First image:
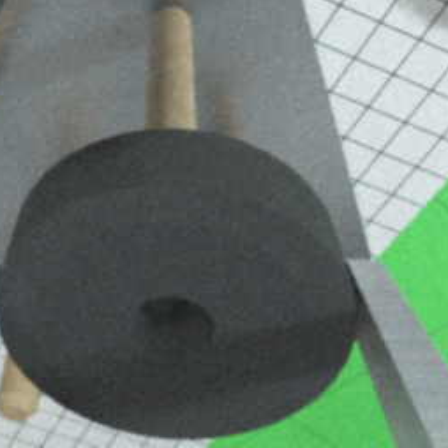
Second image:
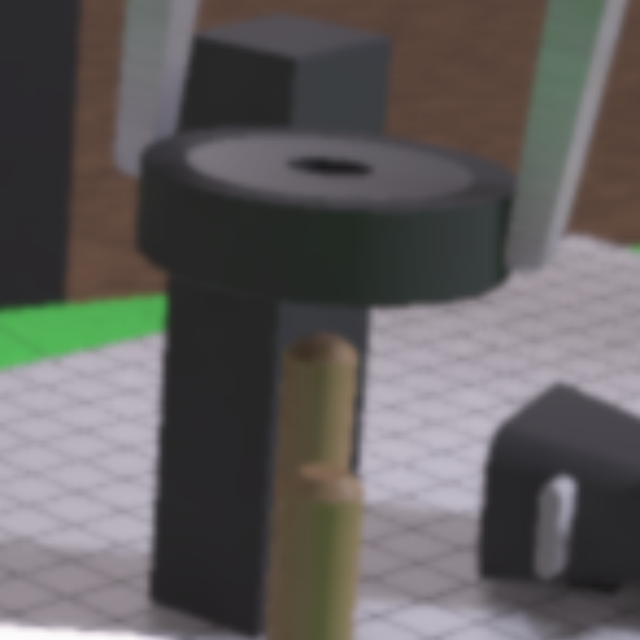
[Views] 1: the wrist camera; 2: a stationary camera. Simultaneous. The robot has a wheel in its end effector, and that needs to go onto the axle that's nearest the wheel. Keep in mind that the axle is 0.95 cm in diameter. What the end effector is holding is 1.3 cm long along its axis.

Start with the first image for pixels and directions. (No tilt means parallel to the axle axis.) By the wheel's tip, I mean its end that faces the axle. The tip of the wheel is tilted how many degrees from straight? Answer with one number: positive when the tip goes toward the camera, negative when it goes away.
-2°

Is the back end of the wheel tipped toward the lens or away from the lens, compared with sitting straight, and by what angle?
Toward the lens, 2°

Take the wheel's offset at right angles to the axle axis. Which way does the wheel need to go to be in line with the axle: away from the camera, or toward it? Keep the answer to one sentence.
It needs to go toward the camera.

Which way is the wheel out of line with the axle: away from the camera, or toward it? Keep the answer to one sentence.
It is out of line away from the camera.
